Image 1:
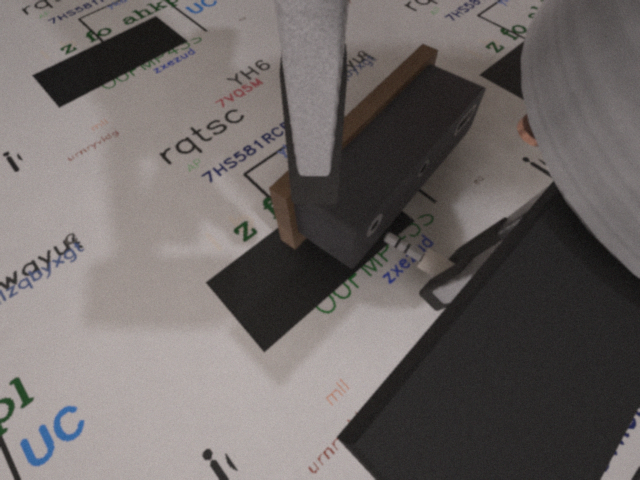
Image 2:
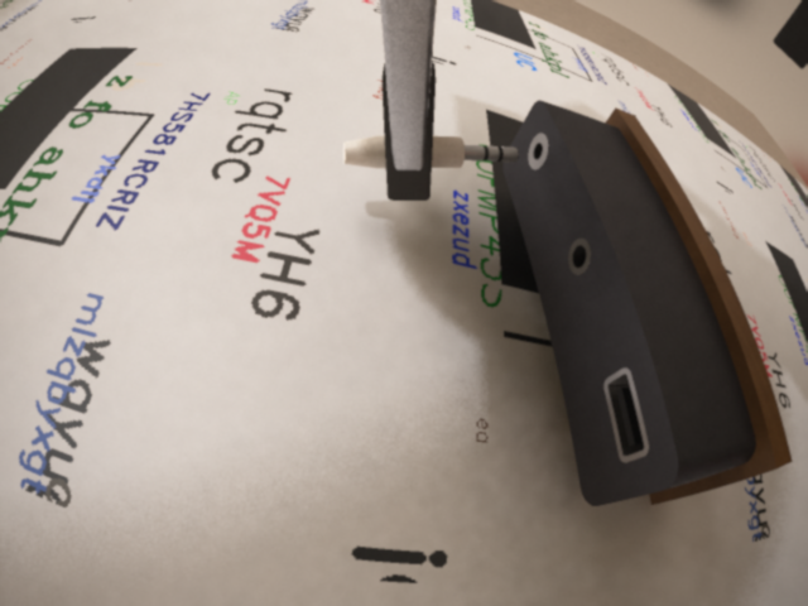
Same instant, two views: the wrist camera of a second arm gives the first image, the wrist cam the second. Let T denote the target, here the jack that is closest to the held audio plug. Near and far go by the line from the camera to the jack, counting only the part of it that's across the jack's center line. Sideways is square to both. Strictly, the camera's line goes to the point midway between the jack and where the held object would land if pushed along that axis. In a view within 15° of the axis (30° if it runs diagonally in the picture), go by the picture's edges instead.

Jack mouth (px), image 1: (374, 225)
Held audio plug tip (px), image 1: (385, 235)
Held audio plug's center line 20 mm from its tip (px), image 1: (439, 267)
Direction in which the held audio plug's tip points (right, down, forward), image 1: [-0.84, -0.51, 0.19]
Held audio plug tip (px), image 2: (516, 155)
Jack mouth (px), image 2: (538, 151)
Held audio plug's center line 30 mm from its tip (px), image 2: (386, 152)
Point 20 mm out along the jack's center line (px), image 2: (457, 132)
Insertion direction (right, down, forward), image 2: [0.96, 0.06, 0.27]
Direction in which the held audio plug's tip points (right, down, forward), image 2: [0.97, -0.09, 0.21]
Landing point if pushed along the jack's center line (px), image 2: (533, 159)
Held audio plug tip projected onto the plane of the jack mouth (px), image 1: (374, 228)
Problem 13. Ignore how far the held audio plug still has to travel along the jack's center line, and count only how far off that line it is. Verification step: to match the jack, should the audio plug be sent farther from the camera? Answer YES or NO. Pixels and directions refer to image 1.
NO
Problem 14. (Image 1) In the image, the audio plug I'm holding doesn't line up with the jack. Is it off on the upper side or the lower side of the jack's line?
lower
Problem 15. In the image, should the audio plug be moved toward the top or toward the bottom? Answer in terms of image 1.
Top
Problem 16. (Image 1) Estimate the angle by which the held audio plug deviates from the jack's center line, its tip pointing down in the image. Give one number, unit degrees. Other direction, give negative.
1.7
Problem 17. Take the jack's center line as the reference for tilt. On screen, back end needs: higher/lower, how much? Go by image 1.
Lower, 1.7°
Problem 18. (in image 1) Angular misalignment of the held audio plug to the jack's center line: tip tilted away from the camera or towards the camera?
Towards
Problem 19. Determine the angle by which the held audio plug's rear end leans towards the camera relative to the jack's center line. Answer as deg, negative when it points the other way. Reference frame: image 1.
-9.1
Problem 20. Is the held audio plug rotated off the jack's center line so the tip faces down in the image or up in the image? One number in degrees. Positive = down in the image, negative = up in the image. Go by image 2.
-9.2
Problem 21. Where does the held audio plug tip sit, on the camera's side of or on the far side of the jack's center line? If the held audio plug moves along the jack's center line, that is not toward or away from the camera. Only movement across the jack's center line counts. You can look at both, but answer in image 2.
Far side
